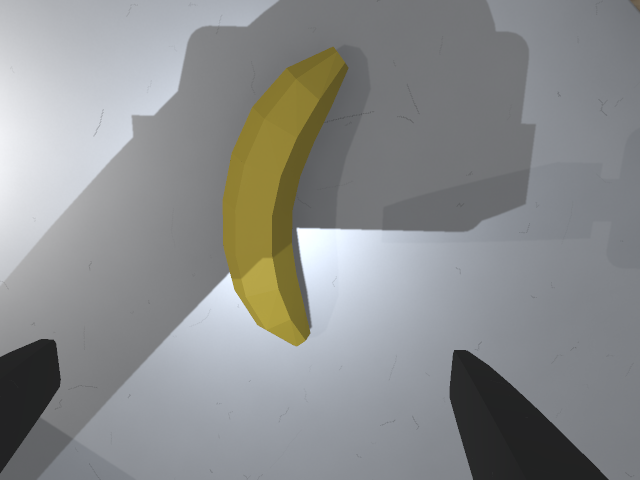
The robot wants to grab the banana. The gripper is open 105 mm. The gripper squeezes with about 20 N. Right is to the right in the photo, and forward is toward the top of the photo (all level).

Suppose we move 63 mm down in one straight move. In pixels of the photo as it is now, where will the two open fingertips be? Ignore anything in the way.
(134, 278) and (417, 285)

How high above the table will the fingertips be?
31 mm

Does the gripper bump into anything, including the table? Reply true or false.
false

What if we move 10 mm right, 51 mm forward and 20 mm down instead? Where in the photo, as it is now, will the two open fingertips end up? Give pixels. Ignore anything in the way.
(101, 161) and (485, 170)

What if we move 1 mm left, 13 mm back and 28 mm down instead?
(99, 353) and (427, 362)
